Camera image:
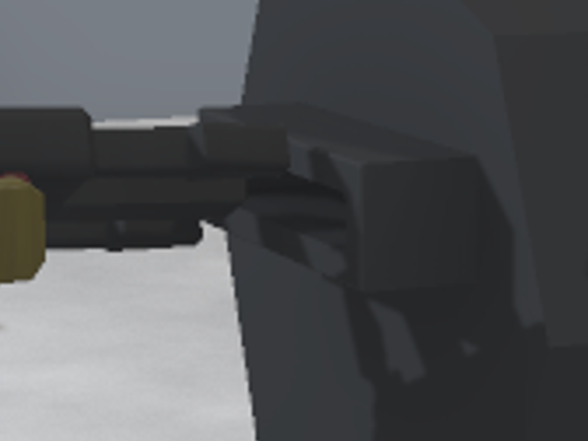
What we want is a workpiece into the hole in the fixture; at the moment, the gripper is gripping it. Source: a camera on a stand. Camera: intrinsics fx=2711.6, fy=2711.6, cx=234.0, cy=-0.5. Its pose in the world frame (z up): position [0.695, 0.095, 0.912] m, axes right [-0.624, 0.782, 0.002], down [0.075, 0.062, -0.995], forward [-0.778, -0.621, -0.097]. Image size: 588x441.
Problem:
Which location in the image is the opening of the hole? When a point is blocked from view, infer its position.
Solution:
[272, 194]
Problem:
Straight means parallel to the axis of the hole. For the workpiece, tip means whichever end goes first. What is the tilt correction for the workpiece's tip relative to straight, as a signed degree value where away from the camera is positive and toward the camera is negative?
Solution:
+2.4°
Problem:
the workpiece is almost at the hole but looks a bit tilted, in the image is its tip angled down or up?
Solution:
its tip is angled down.
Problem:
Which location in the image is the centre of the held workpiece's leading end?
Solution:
[237, 188]
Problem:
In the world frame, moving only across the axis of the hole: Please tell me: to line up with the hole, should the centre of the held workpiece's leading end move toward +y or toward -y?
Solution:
+y
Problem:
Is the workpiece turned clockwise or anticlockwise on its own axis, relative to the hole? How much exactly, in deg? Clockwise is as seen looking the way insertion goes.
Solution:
24.8 degrees anticlockwise
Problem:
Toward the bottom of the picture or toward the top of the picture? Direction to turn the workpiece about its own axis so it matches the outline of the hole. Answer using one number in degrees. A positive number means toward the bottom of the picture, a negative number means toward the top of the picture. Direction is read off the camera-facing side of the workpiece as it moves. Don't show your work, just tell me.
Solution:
24.8
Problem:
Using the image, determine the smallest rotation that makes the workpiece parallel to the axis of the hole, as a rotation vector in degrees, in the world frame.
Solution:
[1, 2, 3]
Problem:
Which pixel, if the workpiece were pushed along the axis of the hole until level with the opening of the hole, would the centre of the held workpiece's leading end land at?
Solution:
[260, 186]
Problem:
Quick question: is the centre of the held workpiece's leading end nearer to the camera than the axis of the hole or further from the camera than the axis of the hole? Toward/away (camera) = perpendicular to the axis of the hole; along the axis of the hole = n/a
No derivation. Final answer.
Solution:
Further
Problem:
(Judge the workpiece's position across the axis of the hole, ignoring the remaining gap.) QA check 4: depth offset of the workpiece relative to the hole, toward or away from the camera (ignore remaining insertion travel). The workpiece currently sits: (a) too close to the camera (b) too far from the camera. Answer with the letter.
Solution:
b
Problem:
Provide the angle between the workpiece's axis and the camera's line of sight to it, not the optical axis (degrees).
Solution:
69.9
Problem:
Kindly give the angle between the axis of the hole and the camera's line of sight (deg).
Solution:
66.7
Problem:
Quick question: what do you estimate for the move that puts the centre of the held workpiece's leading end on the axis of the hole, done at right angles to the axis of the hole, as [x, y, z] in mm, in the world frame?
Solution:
[1.7, 3.1, -0.3]
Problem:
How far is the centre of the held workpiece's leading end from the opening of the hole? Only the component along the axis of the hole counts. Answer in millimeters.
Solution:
3 mm
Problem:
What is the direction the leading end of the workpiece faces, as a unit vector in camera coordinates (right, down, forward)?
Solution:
[0.94, 0.00, 0.34]
